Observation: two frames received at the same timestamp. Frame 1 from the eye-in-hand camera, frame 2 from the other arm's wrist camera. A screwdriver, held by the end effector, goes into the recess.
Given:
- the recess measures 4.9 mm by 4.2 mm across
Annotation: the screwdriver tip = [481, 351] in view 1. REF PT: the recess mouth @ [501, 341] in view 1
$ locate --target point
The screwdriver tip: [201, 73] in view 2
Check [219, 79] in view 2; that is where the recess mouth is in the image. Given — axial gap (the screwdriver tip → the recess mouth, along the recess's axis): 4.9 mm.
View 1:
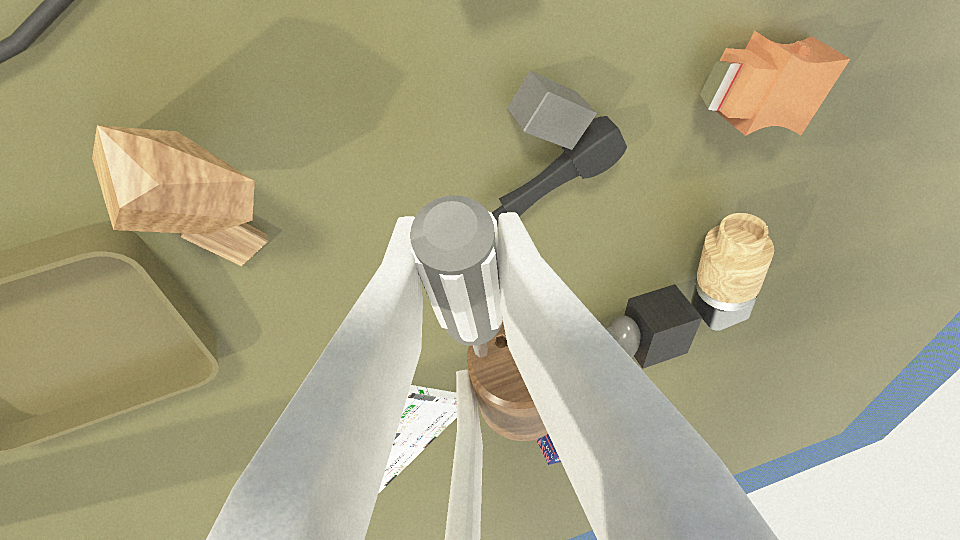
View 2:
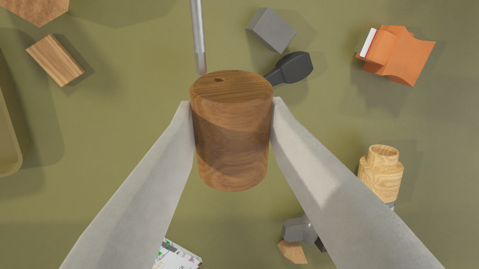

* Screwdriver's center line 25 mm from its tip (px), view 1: [475, 328]
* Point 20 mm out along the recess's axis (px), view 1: [498, 316]
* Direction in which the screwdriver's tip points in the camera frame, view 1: [0.07, 0.39, 0.92]
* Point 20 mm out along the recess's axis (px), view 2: [217, 32]
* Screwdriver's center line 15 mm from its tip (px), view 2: [198, 38]
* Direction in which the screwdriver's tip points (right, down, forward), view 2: [-0.01, 0.75, 0.66]
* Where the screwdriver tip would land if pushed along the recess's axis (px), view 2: [202, 84]
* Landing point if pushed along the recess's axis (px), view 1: [482, 357]
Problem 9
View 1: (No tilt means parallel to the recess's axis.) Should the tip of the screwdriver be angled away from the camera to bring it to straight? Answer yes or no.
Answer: no
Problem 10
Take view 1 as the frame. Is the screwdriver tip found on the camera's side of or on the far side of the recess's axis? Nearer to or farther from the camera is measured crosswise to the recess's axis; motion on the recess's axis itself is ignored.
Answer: Camera's side
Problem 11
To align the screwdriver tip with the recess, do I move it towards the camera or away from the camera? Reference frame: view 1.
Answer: Away
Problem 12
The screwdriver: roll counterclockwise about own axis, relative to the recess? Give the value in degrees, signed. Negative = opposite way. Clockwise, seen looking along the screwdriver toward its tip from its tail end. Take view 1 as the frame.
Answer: 0.9
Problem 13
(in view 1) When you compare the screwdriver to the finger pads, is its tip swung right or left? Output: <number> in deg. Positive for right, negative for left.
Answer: 5.7
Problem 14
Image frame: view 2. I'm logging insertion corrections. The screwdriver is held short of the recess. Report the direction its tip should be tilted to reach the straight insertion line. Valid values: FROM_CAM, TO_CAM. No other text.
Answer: TO_CAM
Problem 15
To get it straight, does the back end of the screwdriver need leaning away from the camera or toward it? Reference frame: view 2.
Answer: Away from the camera
